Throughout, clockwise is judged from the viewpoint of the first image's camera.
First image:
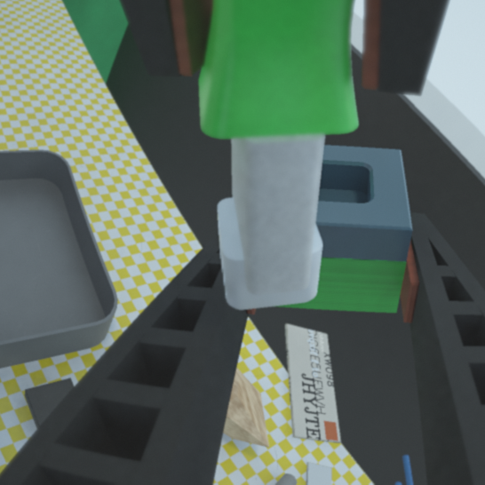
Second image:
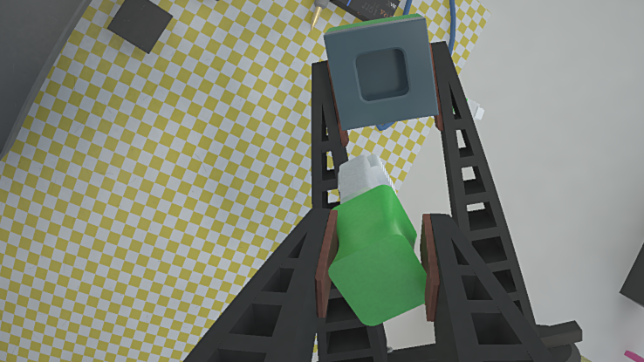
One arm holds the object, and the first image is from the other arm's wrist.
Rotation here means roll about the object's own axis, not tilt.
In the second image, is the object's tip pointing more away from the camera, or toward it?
Away

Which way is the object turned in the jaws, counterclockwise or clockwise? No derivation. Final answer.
Counterclockwise
